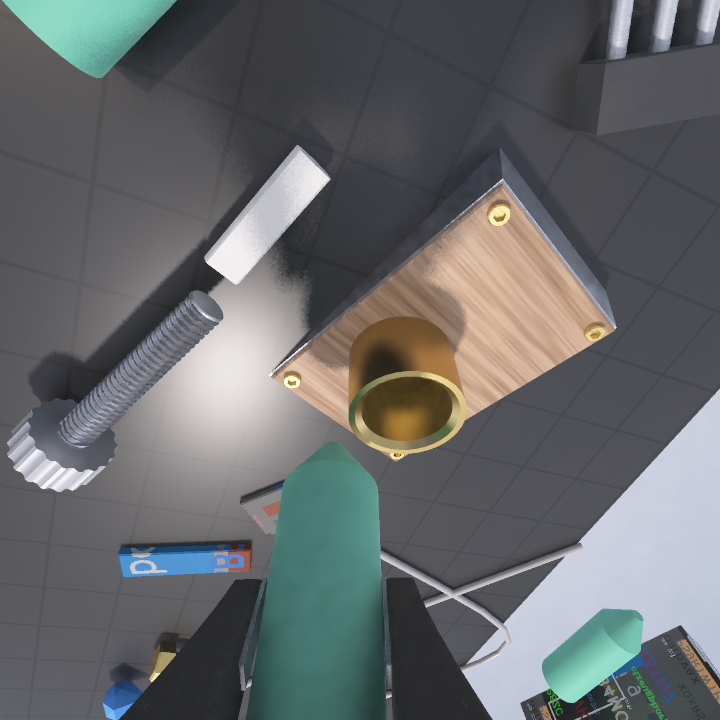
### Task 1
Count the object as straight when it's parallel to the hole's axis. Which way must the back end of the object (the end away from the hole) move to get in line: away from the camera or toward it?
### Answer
Away from the camera
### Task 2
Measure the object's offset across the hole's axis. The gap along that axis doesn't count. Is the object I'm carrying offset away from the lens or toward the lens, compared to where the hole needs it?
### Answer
It's offset away from the lens.
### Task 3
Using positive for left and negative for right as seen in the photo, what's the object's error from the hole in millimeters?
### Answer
+23 mm
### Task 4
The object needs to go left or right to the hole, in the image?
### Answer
Right
